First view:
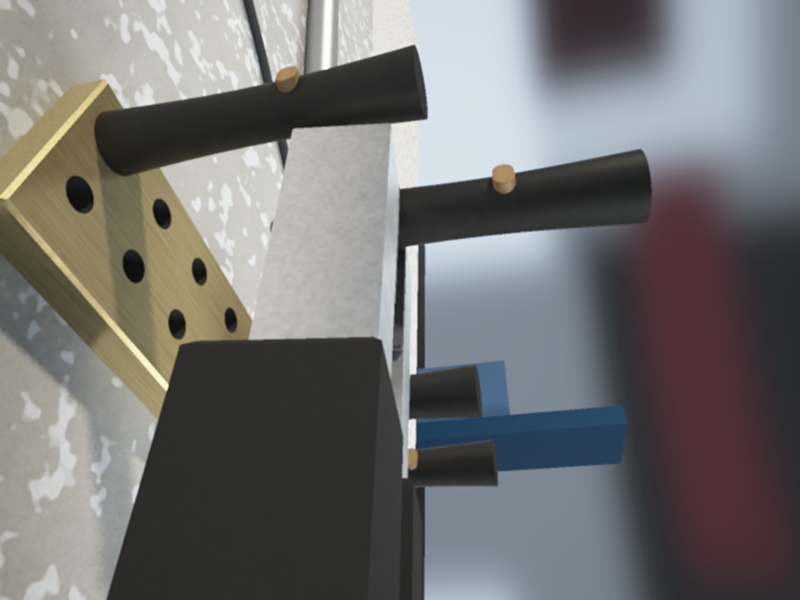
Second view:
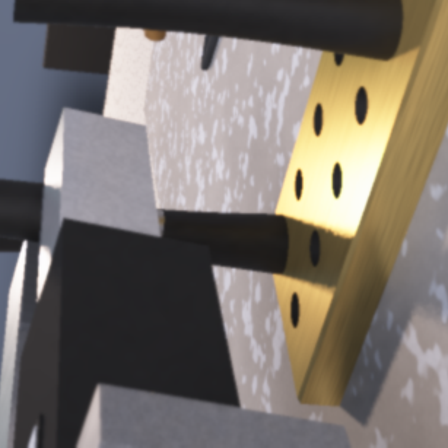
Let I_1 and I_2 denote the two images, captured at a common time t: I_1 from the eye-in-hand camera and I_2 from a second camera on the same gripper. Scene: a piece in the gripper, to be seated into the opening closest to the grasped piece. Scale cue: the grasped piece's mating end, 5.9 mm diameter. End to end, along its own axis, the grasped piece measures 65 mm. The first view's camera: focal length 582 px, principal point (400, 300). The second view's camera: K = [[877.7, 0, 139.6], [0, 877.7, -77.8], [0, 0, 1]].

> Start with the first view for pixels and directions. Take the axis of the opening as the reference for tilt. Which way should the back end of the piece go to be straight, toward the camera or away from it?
Toward the camera, by 2°.

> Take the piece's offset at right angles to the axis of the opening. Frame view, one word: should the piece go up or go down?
down

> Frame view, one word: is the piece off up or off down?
up

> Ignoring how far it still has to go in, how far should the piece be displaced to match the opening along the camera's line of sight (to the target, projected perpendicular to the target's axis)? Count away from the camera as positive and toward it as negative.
-2 mm

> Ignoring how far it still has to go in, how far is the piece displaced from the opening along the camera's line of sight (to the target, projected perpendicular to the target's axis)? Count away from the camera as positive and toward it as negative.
+2 mm
